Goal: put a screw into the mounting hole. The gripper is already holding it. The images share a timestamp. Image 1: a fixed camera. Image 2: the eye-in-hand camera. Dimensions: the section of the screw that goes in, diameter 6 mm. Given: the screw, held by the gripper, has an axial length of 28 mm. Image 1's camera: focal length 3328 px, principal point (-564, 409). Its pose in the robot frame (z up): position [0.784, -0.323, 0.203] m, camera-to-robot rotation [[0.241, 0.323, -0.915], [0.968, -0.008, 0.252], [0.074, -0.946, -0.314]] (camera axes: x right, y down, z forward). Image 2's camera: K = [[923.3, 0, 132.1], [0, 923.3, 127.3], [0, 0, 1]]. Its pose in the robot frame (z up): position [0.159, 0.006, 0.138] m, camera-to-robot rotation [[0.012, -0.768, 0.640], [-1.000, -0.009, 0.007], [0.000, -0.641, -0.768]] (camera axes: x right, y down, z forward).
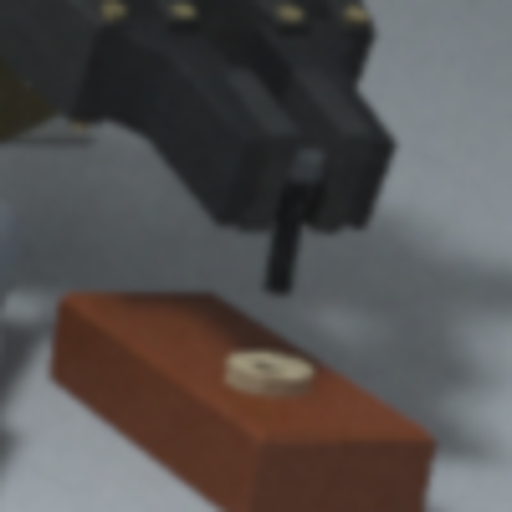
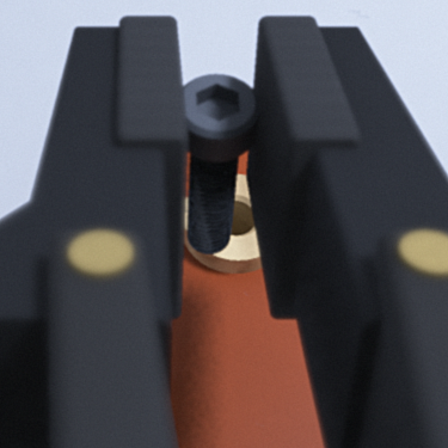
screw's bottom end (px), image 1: (276, 292)
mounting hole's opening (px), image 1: (270, 365)
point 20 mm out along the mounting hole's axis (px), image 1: (286, 265)
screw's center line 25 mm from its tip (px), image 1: (297, 166)
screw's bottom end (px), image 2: (208, 236)
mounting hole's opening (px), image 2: (234, 215)
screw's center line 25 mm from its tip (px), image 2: (216, 118)
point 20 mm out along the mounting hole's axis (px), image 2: (247, 130)
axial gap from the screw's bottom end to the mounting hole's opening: 11 mm
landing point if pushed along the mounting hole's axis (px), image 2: (203, 279)
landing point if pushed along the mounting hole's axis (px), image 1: (267, 347)

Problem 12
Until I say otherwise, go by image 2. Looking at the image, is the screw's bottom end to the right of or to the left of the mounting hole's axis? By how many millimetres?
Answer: left, 3 mm

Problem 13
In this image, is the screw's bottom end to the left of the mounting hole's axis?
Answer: yes

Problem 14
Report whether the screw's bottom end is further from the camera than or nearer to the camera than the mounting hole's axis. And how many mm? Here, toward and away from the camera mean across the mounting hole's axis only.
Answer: nearer, 12 mm

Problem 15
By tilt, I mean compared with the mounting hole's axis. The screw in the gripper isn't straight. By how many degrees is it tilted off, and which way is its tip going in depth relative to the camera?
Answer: 2°, tip away from the camera

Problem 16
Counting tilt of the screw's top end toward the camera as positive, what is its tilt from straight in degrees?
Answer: 2°

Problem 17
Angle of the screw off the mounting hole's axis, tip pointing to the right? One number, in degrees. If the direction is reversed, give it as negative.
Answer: +1

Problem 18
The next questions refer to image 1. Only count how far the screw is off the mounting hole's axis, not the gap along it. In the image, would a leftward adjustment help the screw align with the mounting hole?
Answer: No

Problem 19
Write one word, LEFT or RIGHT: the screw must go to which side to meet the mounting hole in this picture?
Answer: RIGHT
